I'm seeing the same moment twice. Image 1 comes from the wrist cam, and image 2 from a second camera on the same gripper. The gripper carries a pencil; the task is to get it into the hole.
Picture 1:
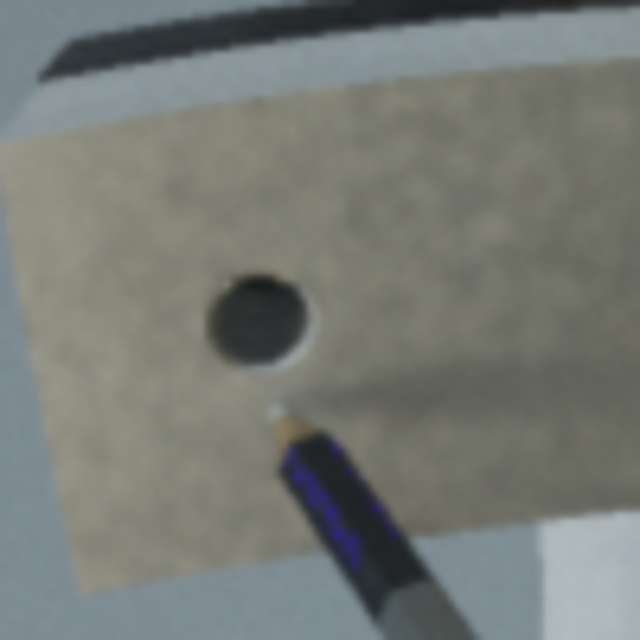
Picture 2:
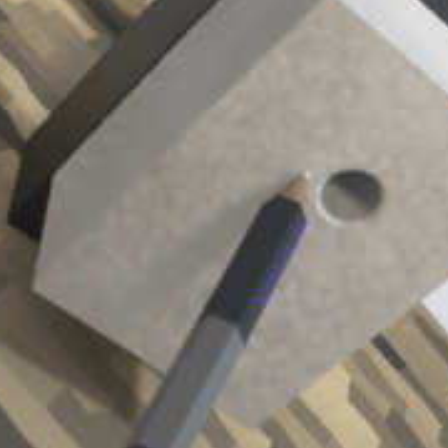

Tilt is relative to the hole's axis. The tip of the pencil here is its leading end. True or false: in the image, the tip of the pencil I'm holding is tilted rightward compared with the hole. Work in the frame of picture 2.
True
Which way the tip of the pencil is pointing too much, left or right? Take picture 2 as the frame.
It points too much to the right.
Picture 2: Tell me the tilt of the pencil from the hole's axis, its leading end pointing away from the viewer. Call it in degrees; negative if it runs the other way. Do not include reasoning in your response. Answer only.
-1
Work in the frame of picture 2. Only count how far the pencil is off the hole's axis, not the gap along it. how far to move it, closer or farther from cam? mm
farther, 8.1 mm
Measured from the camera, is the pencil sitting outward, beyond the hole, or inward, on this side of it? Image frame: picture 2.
Inward
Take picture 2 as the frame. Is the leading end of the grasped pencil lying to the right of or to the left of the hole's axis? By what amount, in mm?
Left, 7.1 mm
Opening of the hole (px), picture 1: (260, 322)
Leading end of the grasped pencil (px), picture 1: (275, 407)
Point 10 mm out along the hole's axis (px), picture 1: (258, 348)
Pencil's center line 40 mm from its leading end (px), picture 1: (395, 586)
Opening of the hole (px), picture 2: (351, 198)
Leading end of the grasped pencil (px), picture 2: (308, 170)
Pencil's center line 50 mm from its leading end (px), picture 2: (207, 357)
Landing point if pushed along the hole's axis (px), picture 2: (307, 166)
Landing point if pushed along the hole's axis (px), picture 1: (275, 404)
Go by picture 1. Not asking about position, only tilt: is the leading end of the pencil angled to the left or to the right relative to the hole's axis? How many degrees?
Left, 19°
